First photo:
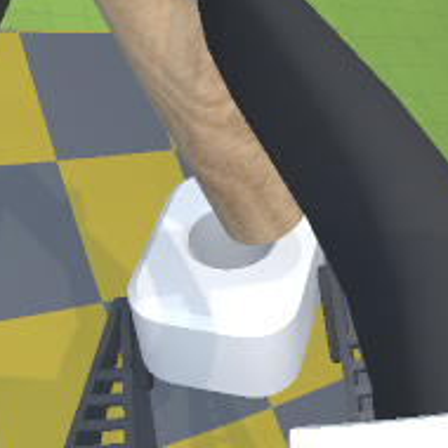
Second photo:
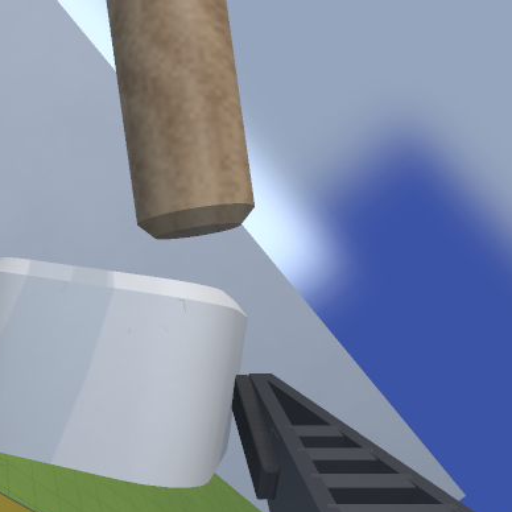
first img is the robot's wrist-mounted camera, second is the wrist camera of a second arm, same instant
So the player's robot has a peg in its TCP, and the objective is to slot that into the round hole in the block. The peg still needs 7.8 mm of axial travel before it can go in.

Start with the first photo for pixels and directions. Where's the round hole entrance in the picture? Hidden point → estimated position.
[230, 233]
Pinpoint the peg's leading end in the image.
[269, 218]
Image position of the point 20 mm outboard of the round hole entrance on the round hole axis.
[222, 153]
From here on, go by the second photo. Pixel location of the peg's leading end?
[197, 231]
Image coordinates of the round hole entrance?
[132, 284]
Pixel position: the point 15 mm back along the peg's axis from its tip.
[181, 116]
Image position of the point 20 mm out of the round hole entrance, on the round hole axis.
[155, 139]
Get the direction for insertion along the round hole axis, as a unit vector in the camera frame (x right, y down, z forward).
[-0.16, 0.99, 0.00]
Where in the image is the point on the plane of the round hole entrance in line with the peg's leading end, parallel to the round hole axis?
[187, 291]
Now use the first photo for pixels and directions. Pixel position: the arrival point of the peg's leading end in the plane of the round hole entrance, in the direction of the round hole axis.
[271, 248]
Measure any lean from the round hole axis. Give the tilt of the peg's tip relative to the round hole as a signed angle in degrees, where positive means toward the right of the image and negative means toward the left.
+16.9°
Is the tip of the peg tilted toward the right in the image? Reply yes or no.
yes
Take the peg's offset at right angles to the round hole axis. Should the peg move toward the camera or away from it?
away
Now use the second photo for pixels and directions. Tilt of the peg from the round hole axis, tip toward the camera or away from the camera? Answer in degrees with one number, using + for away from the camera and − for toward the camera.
1.3
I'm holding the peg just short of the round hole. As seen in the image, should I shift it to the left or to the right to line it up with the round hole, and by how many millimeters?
To the left, 7.4 mm
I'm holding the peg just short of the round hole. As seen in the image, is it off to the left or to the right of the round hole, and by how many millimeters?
To the right, 7.4 mm
